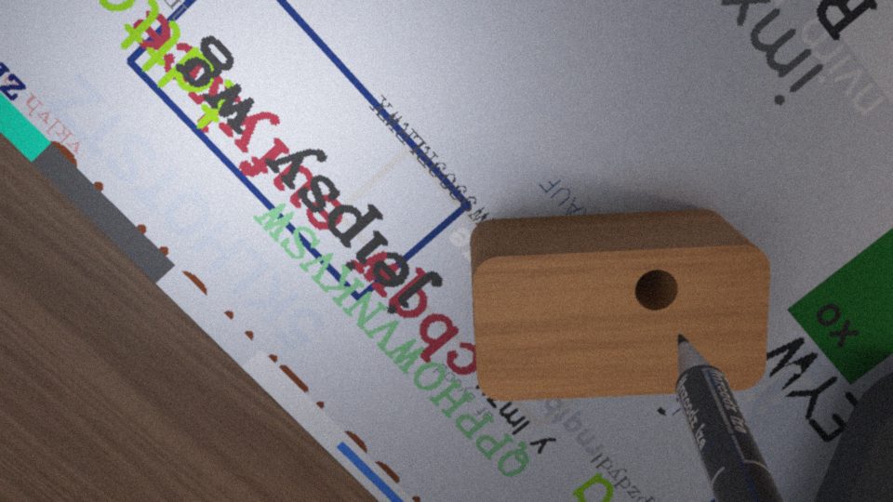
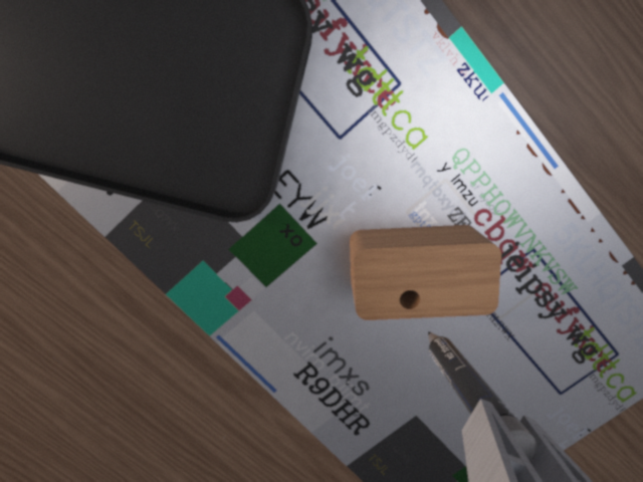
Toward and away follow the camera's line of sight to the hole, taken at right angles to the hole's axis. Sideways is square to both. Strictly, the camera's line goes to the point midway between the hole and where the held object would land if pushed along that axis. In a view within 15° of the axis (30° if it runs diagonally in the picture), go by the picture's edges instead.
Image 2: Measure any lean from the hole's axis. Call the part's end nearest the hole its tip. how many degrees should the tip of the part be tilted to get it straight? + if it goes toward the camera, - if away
+7°
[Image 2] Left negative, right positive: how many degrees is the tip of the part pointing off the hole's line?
-5°
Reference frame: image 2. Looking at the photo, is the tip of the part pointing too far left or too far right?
It's pointing too far left.
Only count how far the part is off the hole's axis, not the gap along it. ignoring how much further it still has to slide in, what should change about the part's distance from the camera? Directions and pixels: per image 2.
make it closer
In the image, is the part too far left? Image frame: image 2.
No
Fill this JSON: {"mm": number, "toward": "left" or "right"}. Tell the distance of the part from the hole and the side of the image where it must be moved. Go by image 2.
{"mm": 1.8, "toward": "left"}
